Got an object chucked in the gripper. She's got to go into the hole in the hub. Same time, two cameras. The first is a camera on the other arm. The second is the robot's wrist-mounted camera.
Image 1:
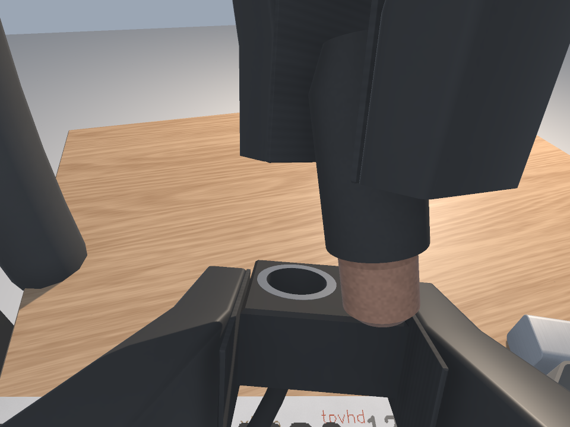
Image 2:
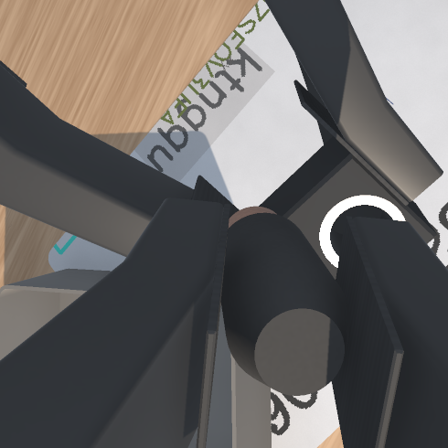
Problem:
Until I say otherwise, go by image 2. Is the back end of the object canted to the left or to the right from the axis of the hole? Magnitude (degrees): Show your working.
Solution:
Tip at (253,235)
30 mm back along its center line: (277,295)
If it were straight, that would be at (252,324)
The difference has a component of 30.3 px to the right
At about 6.33 px/mm, that's 30.3 / 6.33 = 4.8 mm
Its back end leans asin(4.8 / 30) = 9° that way, so its tip points to the left
Final answer: right, 9°

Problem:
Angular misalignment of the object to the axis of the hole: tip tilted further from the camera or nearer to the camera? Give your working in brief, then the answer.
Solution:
Tip at (253,235)
30 mm back along its center line: (277,295)
If it were straight, that would be at (252,324)
The difference has a component of 22.3 px nearer to the camera
At about 5.61 px/mm, that's 22.3 / 5.61 = 4.0 mm
Its back end leans asin(4.0 / 30) = 8° that way, so its tip points further from the camera
Final answer: further

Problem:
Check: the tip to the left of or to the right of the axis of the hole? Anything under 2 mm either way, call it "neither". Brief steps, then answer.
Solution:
Tip at (253,235), hole at (363,235)
Gap along the axis ≈ 3.5 mm
Pushed straight in, it lands at (253,228)
Its miss has a component of 106.3 px to the left
Scale that way ≈ 4.63 px/mm
Offset = 106.3 / 4.63 = 23.0 mm
Final answer: left

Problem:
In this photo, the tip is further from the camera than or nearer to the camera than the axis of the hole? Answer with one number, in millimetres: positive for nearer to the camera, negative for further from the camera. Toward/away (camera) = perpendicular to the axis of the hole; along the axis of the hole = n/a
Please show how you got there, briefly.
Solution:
Image 2: tip at (253,235), hole at (363,235)
Image 1: tip at (381,312), hole at (296,280)
Let g be the gap along the axis, d the offset away from image 2's camera, and s the offset to the right in image 2
s ≈ -23.0 mm
In image 2 it looks -7.6 mm out along the axis: 0.48 g + 0.86 d + 0.17 s = -7.6
In image 1 it looks -4.3 mm out along the axis: 0.9 g + 0.36 d + 0.23 s = -4.3
Solving: g = 3.6 mm, d = -6.3 mm
Final answer: 6.3
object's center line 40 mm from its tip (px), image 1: (364,87)
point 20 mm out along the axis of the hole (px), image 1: (303,198)
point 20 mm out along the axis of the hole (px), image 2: (384,287)
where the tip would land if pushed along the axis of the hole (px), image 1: (378,328)

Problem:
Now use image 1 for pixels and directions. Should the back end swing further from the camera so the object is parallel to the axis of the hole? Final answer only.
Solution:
yes
